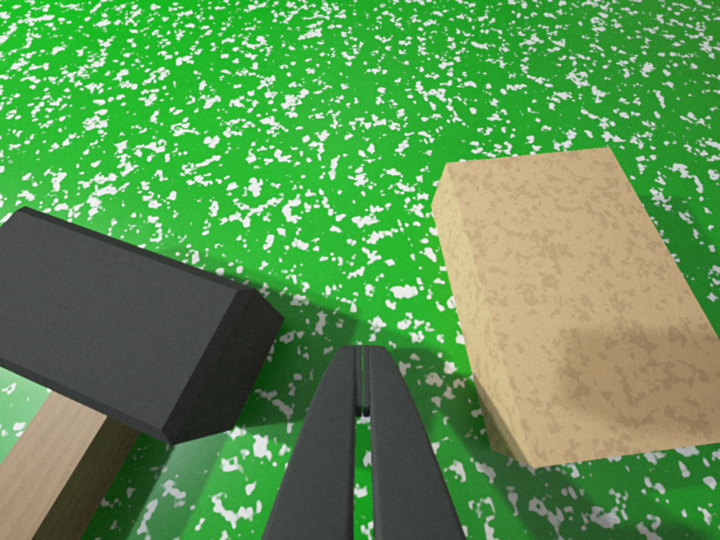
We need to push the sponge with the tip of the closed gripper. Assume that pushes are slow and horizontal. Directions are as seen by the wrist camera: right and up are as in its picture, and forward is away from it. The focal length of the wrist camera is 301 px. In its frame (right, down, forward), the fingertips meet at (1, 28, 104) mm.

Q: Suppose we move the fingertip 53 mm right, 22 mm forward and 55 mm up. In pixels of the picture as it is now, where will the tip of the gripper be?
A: (488, 205)

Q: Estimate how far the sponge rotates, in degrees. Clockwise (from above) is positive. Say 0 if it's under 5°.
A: 24
